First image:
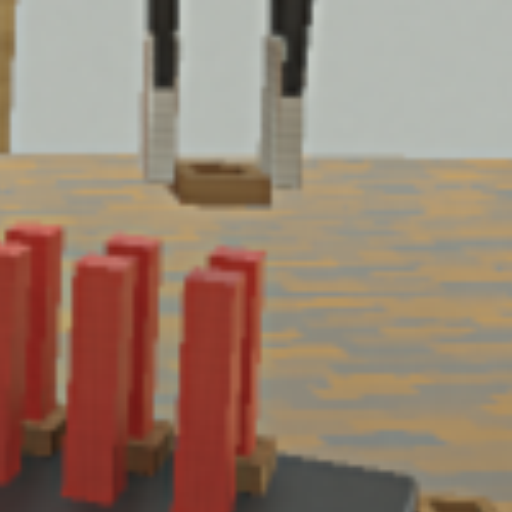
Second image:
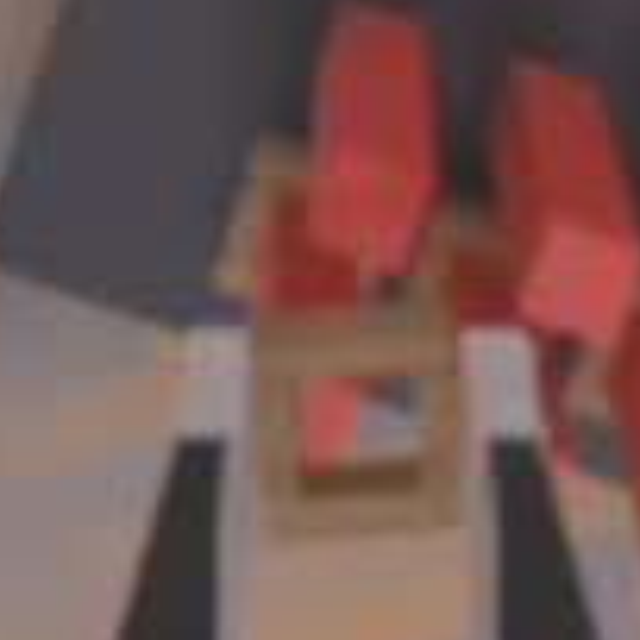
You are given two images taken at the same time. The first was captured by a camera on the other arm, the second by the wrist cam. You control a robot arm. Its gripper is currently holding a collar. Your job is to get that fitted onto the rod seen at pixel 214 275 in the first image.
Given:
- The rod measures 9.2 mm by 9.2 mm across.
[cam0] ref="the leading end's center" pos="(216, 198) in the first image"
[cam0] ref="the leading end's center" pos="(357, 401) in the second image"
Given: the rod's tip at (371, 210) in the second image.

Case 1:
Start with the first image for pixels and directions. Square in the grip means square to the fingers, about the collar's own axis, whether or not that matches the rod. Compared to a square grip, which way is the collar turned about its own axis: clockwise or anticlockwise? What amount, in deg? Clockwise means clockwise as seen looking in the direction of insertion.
4.4° anticlockwise
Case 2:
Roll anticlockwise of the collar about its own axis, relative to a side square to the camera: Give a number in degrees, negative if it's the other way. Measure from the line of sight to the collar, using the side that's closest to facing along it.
12.1
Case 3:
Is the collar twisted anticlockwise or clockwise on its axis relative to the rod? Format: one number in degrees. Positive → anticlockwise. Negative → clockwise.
23.5
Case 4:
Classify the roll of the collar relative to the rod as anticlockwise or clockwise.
Anticlockwise
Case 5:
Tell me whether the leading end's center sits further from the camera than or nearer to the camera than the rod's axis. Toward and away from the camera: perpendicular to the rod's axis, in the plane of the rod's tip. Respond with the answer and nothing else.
Further
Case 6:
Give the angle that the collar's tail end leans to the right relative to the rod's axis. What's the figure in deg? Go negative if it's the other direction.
0.0
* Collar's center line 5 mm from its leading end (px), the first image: (218, 171)
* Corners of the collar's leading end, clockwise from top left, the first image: (165, 188), (250, 191), (271, 209), (180, 205)
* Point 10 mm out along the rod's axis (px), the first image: (217, 219)
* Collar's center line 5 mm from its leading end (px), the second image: (357, 433)
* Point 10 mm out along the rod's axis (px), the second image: (372, 259)
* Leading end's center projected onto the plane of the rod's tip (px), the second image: (357, 334)
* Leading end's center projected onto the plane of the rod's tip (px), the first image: (213, 261)
